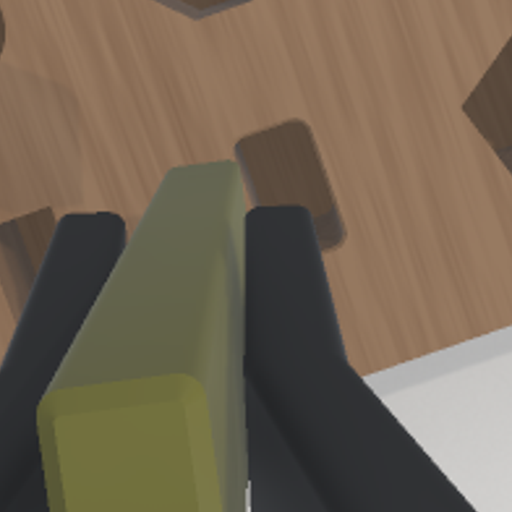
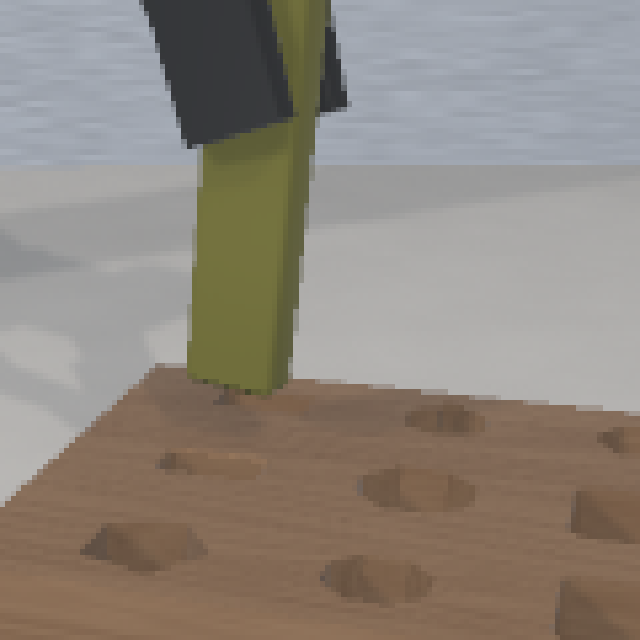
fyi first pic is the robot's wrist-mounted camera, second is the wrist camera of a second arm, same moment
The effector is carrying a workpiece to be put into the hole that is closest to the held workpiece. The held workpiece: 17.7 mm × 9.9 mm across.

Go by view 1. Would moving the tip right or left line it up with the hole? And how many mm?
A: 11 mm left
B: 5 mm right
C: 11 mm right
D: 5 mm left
C
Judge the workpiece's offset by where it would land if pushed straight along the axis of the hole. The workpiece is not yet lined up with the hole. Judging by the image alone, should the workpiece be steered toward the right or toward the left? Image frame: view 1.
Toward the right
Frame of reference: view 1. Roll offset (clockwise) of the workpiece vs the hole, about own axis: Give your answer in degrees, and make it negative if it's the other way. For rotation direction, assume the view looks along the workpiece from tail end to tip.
12
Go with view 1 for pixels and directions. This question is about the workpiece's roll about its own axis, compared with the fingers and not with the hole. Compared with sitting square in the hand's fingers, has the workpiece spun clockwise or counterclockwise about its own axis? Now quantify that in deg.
counterclockwise, 6°
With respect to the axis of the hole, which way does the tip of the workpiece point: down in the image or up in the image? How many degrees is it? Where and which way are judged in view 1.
down, 3°
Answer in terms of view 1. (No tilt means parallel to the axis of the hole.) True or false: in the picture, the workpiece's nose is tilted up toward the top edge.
False
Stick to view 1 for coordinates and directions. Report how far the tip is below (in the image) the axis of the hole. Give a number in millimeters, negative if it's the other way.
2
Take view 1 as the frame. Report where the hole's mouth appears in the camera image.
[288, 193]
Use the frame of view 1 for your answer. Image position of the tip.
[210, 229]
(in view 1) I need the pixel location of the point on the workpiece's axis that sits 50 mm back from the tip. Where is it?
[187, 326]
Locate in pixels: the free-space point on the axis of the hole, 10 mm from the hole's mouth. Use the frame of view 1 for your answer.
[291, 208]
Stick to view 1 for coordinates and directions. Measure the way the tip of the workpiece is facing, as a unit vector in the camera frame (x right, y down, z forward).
[0.00, -0.04, 1.00]
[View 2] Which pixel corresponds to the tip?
[237, 383]
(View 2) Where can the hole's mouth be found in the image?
[211, 463]
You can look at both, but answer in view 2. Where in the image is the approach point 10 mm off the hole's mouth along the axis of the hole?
[213, 411]
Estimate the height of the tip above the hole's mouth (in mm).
12 mm
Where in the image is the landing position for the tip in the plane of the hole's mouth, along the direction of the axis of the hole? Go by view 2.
[235, 445]
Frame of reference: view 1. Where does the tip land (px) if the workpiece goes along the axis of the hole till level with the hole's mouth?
[212, 209]
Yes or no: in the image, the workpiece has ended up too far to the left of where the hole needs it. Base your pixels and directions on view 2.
No
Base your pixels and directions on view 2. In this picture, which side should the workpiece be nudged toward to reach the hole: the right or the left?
It should be nudged toward the left.
